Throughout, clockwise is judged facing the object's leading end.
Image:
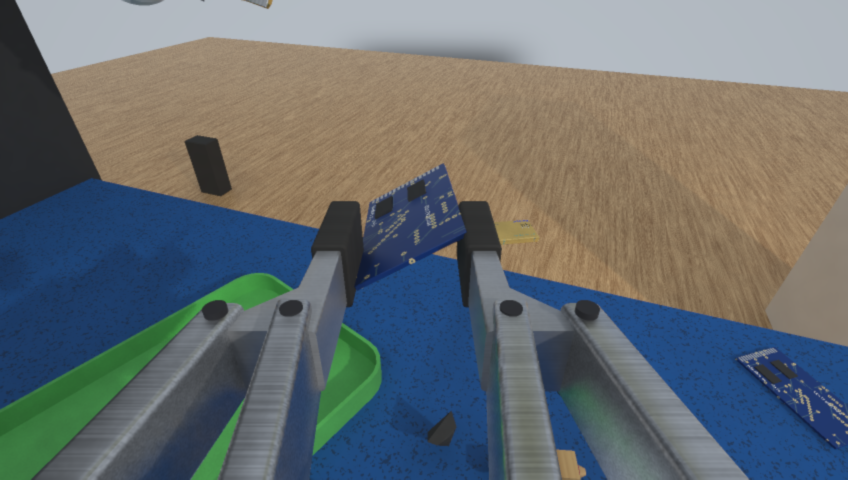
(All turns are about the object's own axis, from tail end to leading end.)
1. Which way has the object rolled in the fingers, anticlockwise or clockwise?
Clockwise
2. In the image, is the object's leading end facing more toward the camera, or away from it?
Away
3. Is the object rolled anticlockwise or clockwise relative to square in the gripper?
Clockwise
